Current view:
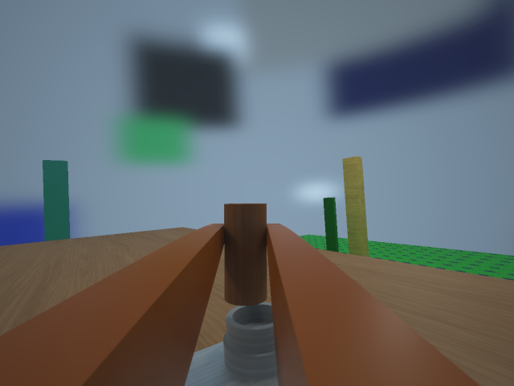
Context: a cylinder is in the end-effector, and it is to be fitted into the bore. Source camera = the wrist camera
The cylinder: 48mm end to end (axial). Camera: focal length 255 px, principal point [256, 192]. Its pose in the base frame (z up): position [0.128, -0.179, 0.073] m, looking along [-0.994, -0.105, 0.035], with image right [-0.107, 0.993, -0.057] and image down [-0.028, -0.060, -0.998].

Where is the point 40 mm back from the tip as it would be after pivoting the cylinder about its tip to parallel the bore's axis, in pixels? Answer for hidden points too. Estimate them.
[241, 218]
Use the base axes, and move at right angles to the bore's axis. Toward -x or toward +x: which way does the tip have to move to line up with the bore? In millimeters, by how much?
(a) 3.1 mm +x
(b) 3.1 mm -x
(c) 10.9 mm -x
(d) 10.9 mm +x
c
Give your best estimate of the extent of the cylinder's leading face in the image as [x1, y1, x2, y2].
[224, 289, 266, 305]
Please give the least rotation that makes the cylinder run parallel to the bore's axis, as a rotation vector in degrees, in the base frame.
[3, 0, 0]
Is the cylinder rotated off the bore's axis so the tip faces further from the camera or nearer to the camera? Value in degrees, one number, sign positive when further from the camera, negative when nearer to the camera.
1
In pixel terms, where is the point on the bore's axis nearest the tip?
[255, 289]
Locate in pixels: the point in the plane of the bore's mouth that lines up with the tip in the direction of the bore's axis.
[247, 323]
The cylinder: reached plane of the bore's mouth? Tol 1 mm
no
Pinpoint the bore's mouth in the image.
[256, 314]
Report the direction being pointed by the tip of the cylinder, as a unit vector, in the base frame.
[0.00, -0.05, -1.00]
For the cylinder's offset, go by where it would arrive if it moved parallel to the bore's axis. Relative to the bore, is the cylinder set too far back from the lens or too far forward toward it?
Too far forward toward the lens, 10.2 mm.
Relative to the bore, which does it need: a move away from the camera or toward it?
away
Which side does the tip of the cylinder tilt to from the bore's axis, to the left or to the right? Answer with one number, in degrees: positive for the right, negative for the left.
-3
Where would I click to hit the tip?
[245, 297]
